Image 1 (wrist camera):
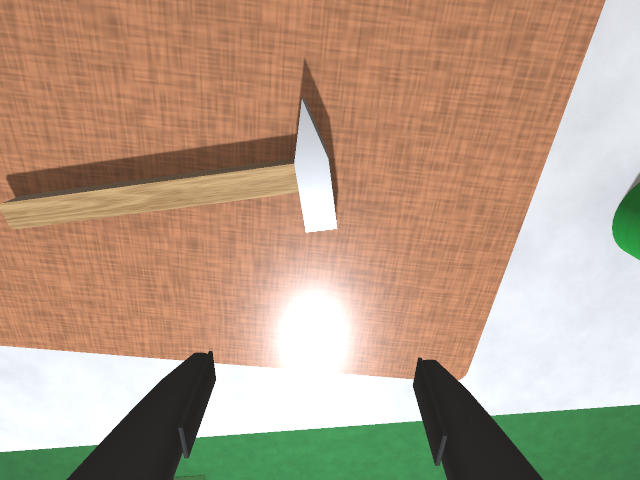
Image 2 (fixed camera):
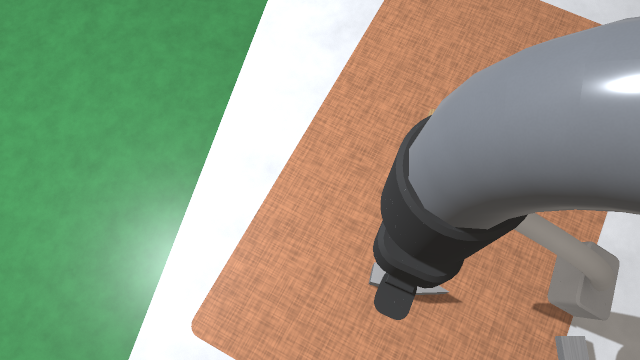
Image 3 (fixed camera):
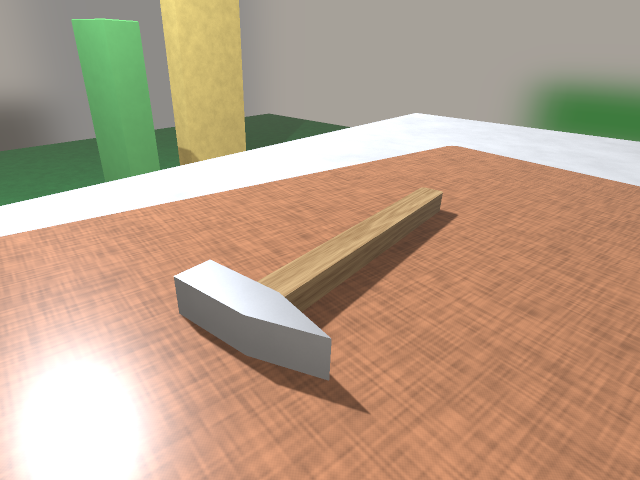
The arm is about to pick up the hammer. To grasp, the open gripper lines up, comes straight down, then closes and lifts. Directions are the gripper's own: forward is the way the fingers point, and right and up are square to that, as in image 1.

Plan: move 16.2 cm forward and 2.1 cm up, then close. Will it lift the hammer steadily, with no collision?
No.

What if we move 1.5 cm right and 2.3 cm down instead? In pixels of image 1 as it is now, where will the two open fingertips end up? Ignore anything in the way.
[258, 411] and [444, 417]

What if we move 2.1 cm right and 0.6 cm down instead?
[273, 379] and [469, 385]

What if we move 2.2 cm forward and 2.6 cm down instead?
[234, 372] and [395, 377]

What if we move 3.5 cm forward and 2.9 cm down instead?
[240, 357] and [389, 361]

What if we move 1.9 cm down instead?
[219, 402] and [407, 408]

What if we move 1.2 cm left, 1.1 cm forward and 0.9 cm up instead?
[188, 324] and [379, 330]

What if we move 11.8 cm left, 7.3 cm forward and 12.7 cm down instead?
[93, 418] and [197, 421]
